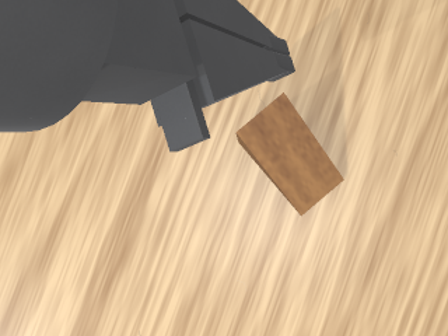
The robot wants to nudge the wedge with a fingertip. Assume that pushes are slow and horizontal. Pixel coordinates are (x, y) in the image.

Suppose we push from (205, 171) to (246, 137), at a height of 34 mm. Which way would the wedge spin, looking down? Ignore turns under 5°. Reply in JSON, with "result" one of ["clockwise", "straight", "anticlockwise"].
{"result": "clockwise"}
